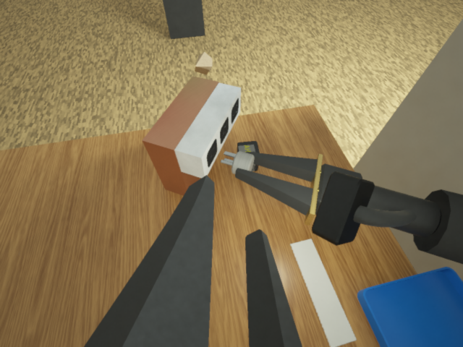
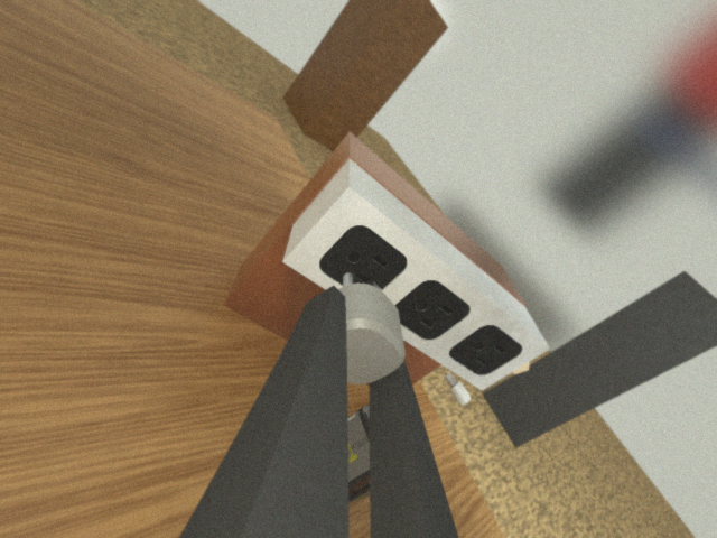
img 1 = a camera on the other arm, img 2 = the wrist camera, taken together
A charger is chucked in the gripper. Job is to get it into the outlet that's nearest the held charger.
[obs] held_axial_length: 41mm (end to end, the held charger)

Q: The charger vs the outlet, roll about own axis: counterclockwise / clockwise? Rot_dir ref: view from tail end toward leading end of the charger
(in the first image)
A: clockwise
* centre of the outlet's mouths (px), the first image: [212, 153]
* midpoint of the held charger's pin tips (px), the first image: [222, 158]
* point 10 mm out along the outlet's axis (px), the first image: [219, 155]
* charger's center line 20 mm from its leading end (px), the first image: [236, 162]
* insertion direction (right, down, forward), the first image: [-0.94, -0.29, 0.20]
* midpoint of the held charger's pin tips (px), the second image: [357, 285]
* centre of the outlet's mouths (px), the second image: [363, 264]
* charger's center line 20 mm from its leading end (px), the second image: [358, 316]
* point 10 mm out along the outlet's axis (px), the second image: [363, 276]
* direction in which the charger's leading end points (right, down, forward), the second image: [-0.02, -0.56, 0.83]
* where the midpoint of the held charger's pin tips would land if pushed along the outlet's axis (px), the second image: [356, 264]
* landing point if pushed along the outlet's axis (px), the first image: [211, 155]
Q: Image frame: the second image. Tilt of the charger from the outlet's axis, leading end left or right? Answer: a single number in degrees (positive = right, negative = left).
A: -1
